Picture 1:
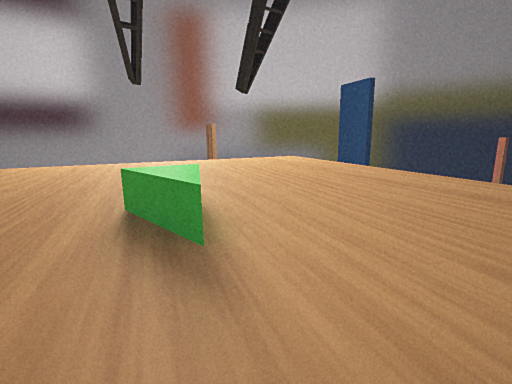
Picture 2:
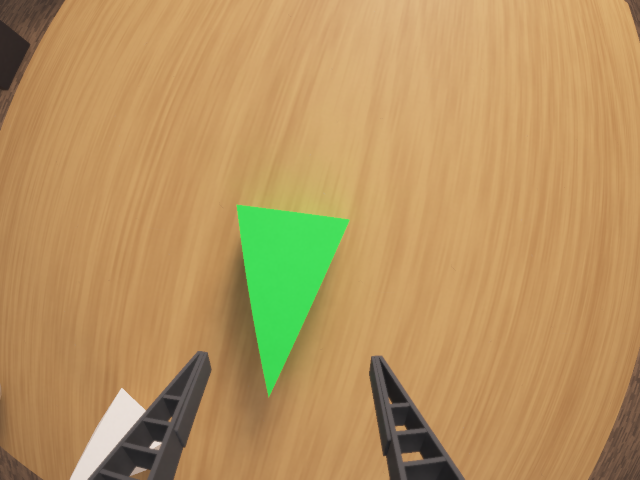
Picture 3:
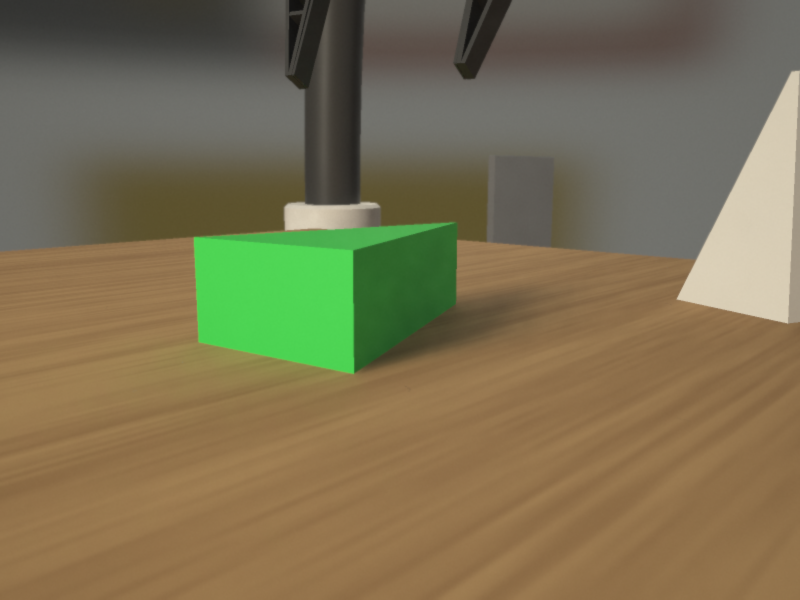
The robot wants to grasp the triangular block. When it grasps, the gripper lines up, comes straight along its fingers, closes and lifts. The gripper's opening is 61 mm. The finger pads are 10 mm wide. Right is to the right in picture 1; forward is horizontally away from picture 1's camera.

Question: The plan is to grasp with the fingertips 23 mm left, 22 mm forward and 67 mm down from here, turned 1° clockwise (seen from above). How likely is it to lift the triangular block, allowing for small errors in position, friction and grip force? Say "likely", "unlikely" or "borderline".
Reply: likely
